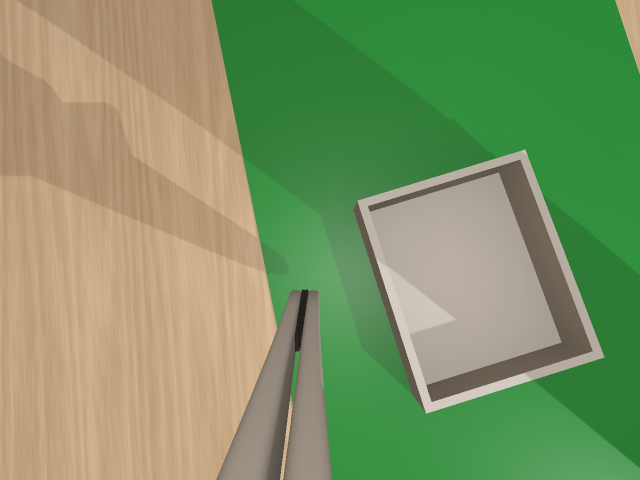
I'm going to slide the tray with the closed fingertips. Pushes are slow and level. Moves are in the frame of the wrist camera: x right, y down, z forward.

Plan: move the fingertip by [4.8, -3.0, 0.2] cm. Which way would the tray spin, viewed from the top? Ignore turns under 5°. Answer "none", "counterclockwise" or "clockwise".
clockwise

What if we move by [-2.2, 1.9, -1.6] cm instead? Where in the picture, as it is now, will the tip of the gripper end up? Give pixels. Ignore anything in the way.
[255, 343]
